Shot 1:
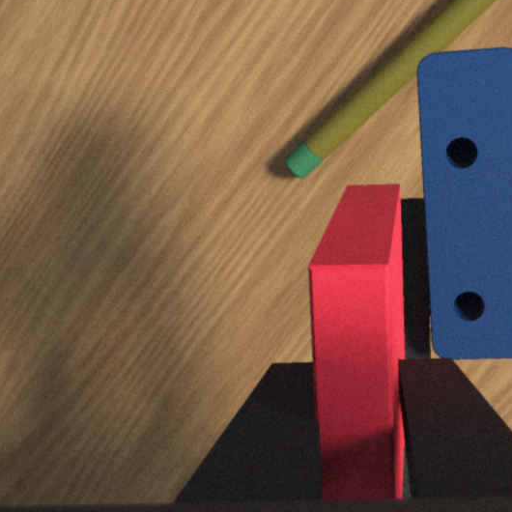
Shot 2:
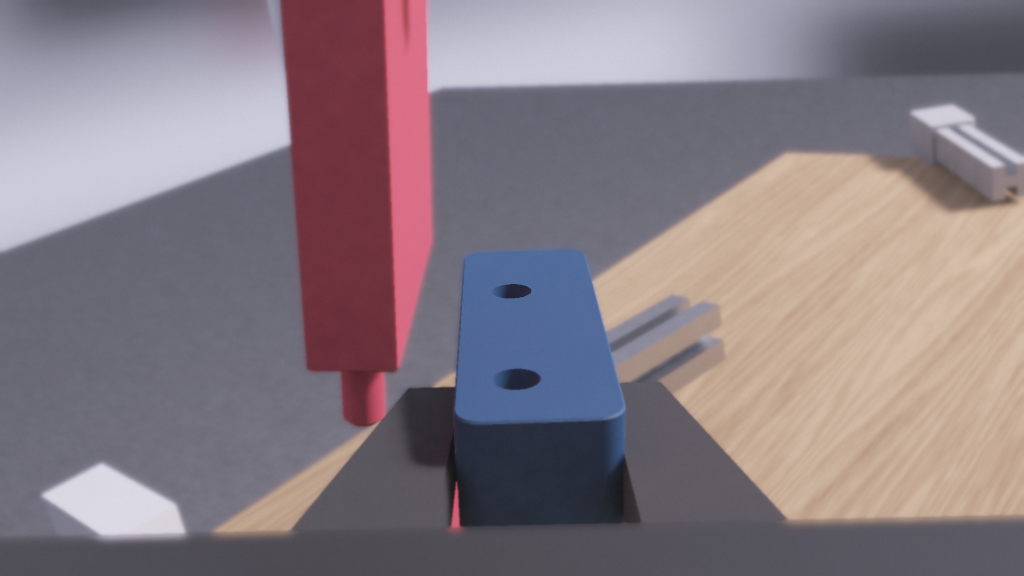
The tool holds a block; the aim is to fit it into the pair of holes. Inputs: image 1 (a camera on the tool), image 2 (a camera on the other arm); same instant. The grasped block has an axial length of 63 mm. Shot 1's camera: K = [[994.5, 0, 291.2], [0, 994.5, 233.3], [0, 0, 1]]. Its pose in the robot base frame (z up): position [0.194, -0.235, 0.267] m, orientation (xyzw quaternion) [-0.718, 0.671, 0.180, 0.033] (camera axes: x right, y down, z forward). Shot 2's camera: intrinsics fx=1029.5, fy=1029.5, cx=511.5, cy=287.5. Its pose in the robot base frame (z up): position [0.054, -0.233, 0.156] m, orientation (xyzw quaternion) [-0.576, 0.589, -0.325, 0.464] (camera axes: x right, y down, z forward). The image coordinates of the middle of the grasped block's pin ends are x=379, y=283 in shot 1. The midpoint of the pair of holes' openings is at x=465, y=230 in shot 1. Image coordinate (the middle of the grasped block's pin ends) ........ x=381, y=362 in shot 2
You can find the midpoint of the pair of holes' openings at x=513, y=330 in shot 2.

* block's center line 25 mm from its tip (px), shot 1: x=371, y=327
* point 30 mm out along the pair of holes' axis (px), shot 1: x=466, y=272
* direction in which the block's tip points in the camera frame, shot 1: [0.13, -0.20, 0.97]
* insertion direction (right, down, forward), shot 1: [0.16, -0.19, 0.97]
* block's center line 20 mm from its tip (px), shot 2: x=373, y=182
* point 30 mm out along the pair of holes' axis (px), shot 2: x=505, y=66
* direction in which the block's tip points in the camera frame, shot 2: [-0.01, 0.93, 0.37]
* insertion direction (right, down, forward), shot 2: [0.03, 0.93, 0.36]
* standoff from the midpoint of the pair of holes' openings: 0.3 mm
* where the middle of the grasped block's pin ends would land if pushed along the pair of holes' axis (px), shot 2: x=381, y=365
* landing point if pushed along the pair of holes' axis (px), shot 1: x=379, y=283

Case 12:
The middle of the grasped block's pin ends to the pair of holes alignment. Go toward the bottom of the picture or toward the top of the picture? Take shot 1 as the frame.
up

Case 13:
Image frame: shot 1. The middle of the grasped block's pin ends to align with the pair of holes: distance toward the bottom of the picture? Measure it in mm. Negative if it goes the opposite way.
-9.2

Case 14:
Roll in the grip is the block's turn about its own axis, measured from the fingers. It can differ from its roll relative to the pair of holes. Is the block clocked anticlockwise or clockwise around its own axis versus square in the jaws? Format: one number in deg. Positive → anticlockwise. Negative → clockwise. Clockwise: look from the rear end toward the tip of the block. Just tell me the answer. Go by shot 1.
0

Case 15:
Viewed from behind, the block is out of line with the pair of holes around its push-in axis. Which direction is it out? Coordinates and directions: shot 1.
Clockwise

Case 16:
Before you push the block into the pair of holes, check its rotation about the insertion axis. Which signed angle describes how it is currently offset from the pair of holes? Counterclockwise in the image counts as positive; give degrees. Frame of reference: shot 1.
-2°

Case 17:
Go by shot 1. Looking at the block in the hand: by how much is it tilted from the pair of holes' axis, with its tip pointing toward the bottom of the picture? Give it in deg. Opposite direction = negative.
0

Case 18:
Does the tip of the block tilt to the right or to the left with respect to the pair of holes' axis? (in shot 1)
left

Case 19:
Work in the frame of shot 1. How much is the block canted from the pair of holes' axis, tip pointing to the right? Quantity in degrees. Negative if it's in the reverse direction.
-2
